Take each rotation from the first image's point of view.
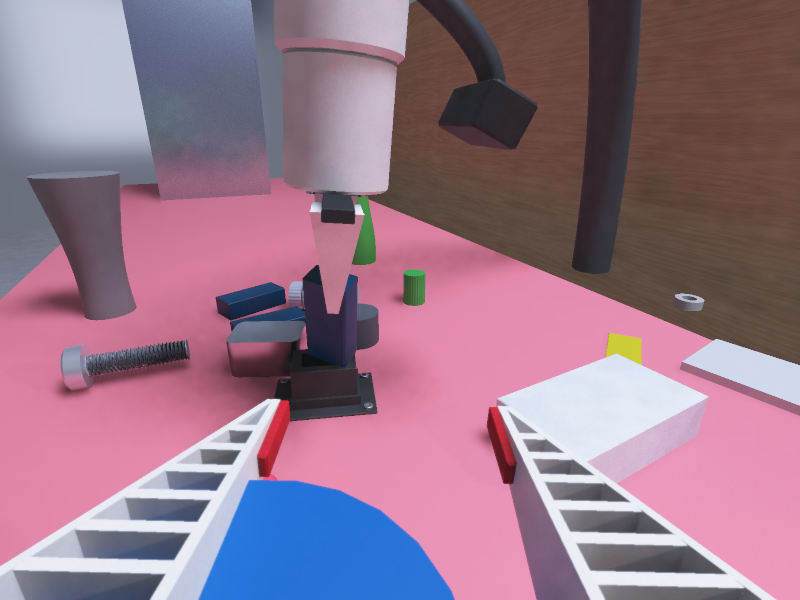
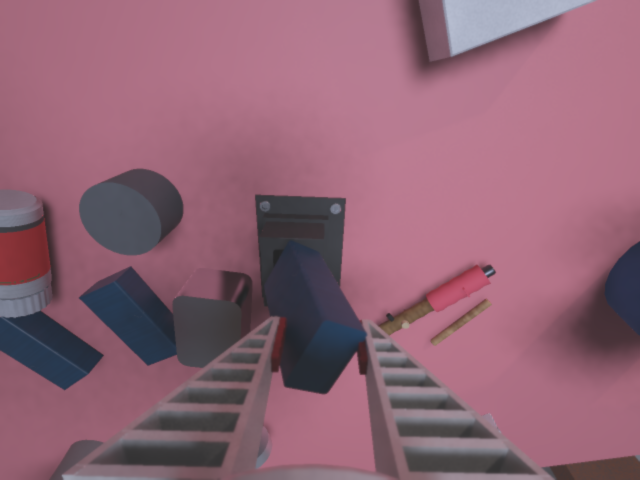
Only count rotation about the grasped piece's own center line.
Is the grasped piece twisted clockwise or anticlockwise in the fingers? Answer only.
Clockwise

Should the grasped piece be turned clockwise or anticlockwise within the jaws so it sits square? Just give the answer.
Anticlockwise

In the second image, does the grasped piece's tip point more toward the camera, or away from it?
Away
